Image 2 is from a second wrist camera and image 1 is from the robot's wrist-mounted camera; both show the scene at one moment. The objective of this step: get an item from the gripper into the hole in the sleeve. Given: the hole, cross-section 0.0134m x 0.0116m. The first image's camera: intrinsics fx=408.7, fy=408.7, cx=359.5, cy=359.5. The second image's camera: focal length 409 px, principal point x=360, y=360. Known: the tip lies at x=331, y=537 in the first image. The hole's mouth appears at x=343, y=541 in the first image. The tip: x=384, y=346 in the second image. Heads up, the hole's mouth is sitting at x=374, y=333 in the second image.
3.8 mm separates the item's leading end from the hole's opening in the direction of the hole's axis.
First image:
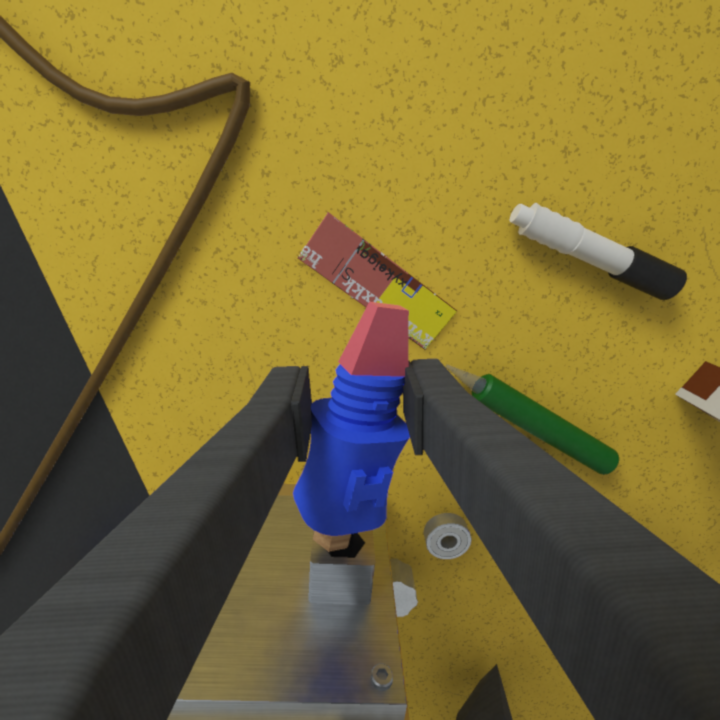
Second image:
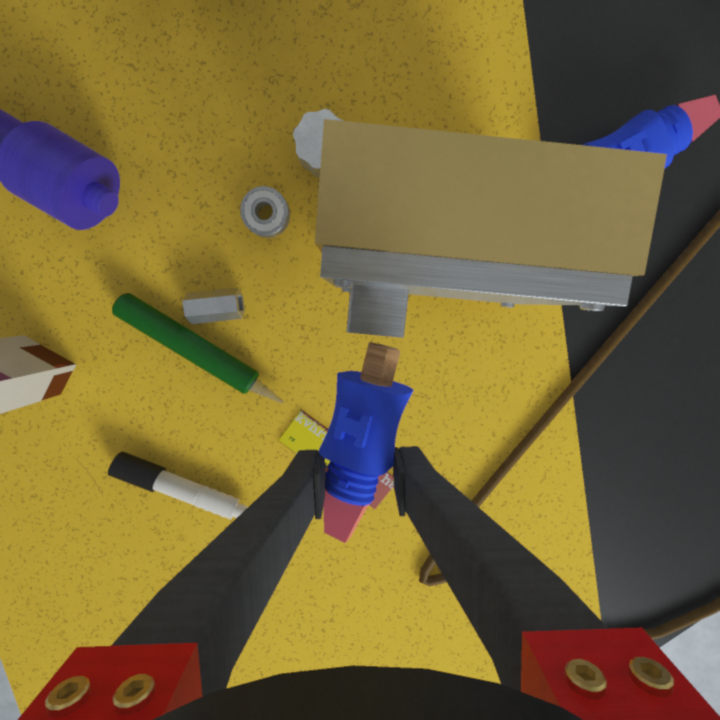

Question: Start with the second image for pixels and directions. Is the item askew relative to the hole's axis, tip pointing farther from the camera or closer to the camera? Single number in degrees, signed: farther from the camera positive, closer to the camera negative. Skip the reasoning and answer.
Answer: 0
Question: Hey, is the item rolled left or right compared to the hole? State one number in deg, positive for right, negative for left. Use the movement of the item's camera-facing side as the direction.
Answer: -24
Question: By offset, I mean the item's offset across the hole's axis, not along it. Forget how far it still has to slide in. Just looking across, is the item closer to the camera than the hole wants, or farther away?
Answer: closer
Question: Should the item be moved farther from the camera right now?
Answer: Yes
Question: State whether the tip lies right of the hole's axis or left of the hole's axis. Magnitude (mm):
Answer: 3.8 mm right
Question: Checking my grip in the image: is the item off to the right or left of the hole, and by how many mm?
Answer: Right, 3.8 mm
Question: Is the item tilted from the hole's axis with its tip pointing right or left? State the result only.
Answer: right
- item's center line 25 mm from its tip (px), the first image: x=349, y=464
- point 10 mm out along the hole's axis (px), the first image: x=345, y=514
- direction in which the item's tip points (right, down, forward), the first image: [-0.22, 0.92, 0.32]
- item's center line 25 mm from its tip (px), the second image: x=366, y=418
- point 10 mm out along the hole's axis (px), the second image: x=371, y=362
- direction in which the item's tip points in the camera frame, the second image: [0.23, -0.96, -0.14]
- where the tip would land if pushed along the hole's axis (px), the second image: x=385, y=334
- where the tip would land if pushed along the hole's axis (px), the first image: x=330, y=547
